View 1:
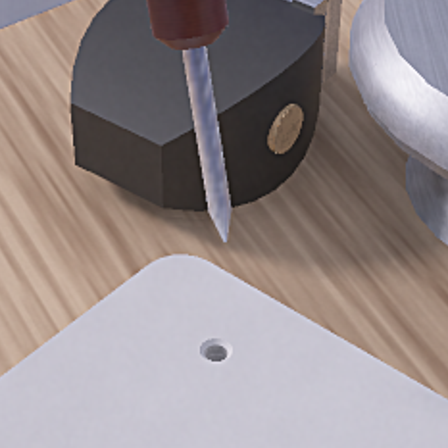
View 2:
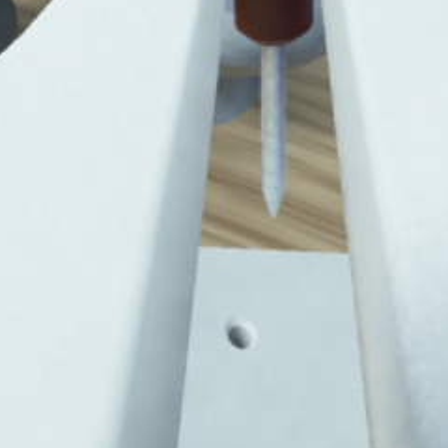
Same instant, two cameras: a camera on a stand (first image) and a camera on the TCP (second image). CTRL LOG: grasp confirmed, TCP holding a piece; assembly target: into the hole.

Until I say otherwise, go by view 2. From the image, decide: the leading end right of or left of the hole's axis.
left
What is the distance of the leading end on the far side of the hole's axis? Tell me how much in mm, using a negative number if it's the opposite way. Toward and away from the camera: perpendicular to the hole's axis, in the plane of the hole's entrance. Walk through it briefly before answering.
View 2: leading end at [273, 217], hole at [241, 333]
View 1: leading end at [225, 241], hole at [216, 350]
Let g be the gap along the axis, d the offset away from view 2's camera, and s the offset to the right in view 2
s ≈ -2.9 mm
In view 2 it looks 14.9 mm out along the axis: 0.68 g + 0.74 d + 0.01 s = 14.9
In view 1 it looks 1.3 mm across the axis (right is positive): 0.97 d + 0.26 s = 1.3
Solving: g = 19.7 mm, d = 2.1 mm
=> +2.1
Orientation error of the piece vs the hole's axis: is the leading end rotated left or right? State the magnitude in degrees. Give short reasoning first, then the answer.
Leading end at [273, 217]
30 mm back along its center line: [273, 35]
If it were straight, that would be at [349, 52]
The difference has a component of 75.6 px left
At about 7.45 px/mm, that's 75.6 / 7.45 = 10.1 mm
Its upper end leans asin(10.1 / 30) = 20° that way, so its leading end points right
=> right, 20 degrees
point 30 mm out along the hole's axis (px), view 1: [217, 202]
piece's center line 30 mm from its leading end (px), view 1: [193, 44]
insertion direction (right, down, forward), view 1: [0.00, 0.66, 0.75]
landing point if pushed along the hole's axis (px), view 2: [229, 312]
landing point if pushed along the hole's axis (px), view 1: [224, 335]
